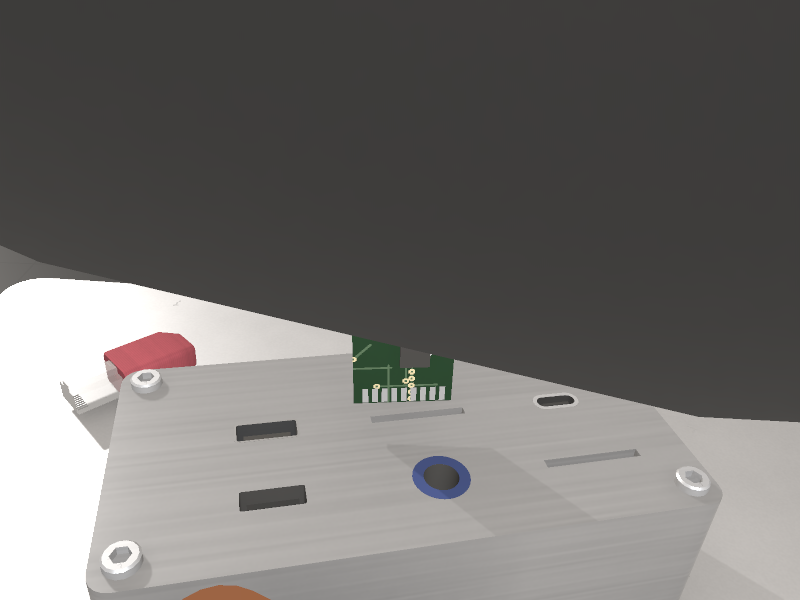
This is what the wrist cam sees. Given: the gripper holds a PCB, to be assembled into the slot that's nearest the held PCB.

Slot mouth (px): (418, 415)
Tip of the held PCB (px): (402, 399)
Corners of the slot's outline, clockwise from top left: (370, 416), (462, 407), (465, 413), (372, 423)
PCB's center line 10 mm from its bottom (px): (403, 362)
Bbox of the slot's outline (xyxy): [370, 407, 465, 423]
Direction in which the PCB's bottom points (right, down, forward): [-0.02, 0.84, 0.54]
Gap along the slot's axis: 5.8 mm
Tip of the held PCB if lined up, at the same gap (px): (420, 394)
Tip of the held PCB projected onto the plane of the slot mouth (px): (400, 421)
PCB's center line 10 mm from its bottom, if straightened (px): (405, 361)
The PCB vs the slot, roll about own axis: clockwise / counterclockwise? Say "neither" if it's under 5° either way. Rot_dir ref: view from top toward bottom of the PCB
Clockwise
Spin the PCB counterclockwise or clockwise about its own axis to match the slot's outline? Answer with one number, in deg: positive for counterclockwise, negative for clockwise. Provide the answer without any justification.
9
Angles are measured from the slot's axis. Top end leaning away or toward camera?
toward
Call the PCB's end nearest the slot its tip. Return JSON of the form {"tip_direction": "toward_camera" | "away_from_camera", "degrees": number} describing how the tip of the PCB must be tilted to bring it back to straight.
{"tip_direction": "toward_camera", "degrees": 2}
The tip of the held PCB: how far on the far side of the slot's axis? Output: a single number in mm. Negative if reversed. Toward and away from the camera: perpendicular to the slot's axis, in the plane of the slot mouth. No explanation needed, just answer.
-2.6
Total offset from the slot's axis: 4.5 mm
